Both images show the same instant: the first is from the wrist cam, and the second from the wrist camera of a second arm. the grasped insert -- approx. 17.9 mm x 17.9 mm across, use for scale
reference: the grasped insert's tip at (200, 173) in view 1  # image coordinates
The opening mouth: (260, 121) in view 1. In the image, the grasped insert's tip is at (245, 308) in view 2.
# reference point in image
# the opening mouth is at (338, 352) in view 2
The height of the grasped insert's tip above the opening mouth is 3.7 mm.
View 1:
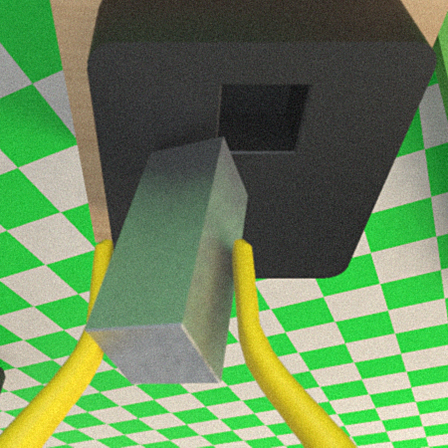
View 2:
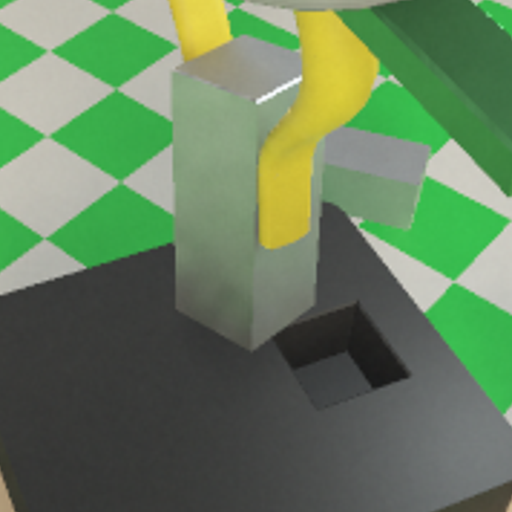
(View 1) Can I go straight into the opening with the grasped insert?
No. Swing the grasped insert's back end 10.8° to the right and 5.1° further from the camera, pivoting on its tip. Roll it 23.4° clockwise, as seen from its back end. Move the grasped insert 15.0 mm to the right and 10.1 mm nearer to the camera. Then guide it straight in.
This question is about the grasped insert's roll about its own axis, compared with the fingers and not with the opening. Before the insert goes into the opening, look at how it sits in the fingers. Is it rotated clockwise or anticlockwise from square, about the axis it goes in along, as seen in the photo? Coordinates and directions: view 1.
It's rotated anticlockwise from square.
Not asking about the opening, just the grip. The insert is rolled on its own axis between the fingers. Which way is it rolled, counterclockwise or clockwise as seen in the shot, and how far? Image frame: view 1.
Counterclockwise, 23.2°
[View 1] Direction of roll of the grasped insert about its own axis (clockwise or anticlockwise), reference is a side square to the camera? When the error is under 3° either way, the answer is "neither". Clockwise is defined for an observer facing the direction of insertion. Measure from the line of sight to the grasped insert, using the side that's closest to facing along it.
Anticlockwise
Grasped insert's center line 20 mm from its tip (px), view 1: (184, 235)
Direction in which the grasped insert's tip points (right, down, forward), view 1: [0.20, -0.69, 0.70]
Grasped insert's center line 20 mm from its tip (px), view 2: (247, 216)
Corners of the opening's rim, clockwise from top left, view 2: (269, 331), (356, 301), (409, 374), (318, 408)
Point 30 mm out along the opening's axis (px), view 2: (360, 236)
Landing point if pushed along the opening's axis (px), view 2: (243, 321)
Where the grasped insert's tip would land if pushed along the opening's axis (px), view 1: (199, 162)
